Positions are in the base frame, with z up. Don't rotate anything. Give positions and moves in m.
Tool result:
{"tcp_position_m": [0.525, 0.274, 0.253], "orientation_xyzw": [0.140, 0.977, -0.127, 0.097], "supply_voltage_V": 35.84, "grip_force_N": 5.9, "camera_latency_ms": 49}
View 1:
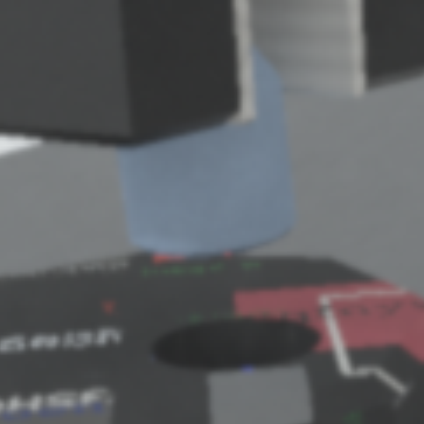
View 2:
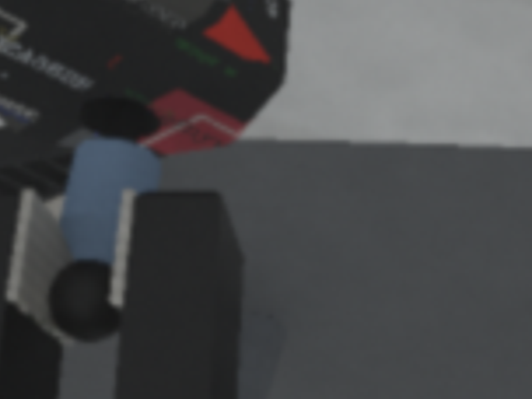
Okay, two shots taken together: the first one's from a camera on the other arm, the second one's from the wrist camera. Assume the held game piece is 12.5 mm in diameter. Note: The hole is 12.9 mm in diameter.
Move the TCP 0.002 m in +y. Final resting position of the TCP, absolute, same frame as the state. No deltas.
[0.525, 0.276, 0.253]

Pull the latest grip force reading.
5.9 N
